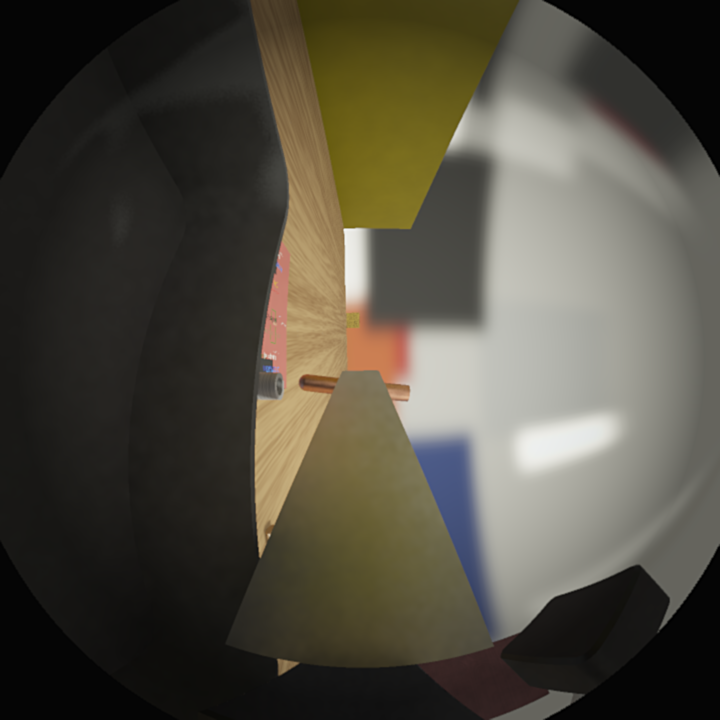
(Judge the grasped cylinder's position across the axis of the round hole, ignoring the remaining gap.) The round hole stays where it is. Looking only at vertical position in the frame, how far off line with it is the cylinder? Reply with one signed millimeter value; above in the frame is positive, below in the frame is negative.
+2.2 mm
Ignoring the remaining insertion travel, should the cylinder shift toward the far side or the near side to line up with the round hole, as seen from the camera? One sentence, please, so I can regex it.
It should shift toward the near side.
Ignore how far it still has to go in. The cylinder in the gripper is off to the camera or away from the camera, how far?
Away from the camera, 2.7 mm.
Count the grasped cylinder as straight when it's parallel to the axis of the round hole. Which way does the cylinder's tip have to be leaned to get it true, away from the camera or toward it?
Away
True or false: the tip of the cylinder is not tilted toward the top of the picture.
False
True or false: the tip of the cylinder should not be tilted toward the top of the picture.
True
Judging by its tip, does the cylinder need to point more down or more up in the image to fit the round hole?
down
